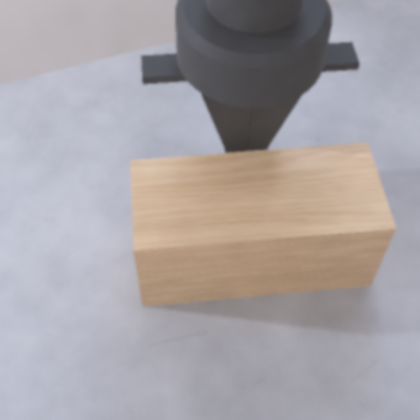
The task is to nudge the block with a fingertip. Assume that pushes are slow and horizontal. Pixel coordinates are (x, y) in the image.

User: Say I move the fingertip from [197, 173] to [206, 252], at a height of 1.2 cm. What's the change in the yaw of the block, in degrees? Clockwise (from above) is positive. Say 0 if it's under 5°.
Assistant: -29

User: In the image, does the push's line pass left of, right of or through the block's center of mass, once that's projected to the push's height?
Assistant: Left of it

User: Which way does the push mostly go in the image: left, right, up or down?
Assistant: down
